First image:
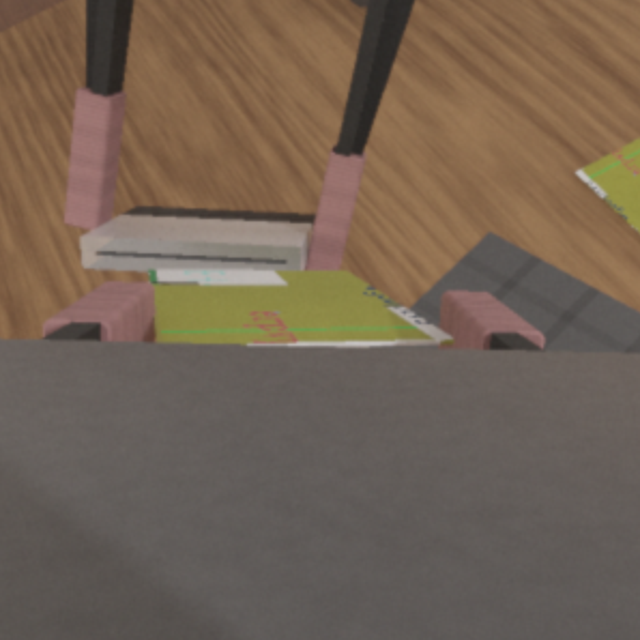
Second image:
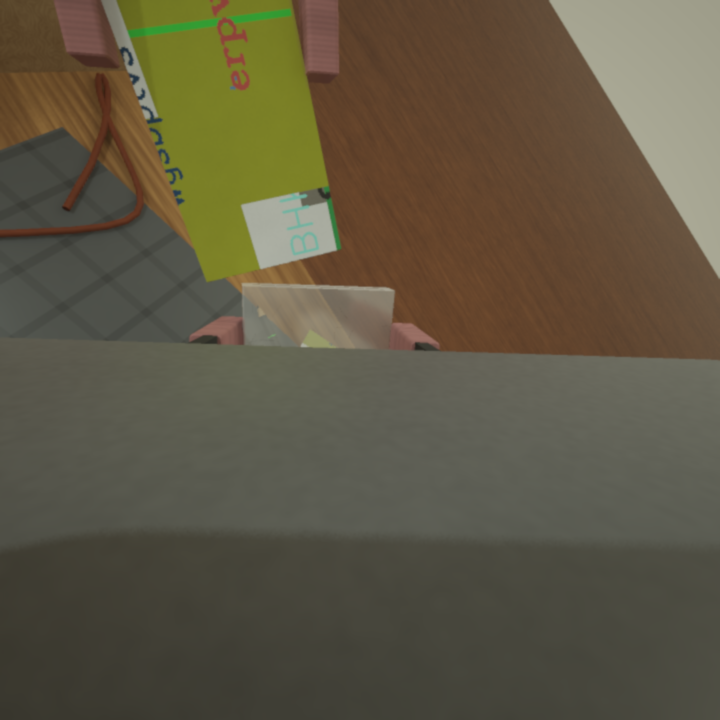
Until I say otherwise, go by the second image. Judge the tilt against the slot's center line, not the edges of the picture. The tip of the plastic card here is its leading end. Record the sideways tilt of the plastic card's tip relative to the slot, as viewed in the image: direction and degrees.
Right, 16°
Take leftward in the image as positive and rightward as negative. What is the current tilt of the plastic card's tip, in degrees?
-16°
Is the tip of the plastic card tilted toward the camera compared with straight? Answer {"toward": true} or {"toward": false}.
{"toward": false}
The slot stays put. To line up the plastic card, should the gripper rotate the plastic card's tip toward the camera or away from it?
Rotate the tip 8° toward the camera.
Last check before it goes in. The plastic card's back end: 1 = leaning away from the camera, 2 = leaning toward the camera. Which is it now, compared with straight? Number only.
2
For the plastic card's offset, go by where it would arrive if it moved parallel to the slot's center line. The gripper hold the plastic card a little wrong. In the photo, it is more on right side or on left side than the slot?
Left side
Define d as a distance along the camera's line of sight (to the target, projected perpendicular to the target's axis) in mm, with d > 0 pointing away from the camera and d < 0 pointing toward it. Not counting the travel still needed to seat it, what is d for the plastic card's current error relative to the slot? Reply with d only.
-1
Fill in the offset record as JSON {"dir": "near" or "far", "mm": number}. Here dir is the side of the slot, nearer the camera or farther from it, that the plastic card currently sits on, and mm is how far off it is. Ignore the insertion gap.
{"dir": "near", "mm": 1}
